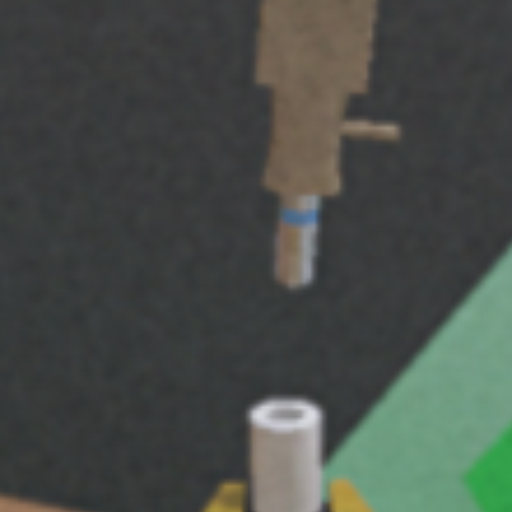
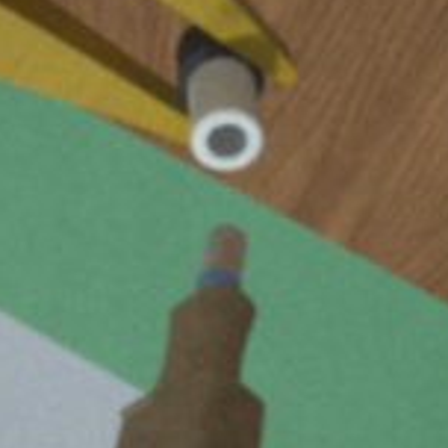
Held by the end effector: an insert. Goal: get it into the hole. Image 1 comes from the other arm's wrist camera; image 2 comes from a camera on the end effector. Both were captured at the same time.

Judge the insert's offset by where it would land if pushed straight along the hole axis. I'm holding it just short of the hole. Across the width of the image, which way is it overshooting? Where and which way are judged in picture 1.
To the right.
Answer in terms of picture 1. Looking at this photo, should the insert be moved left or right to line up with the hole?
It should be moved left.
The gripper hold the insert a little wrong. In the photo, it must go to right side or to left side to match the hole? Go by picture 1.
Left side
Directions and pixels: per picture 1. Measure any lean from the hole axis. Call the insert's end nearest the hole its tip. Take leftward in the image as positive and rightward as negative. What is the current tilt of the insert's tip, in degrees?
5°
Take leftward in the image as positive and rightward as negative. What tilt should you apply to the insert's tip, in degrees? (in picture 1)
-5°
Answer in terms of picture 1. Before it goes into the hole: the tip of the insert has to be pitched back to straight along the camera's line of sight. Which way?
Toward the lens
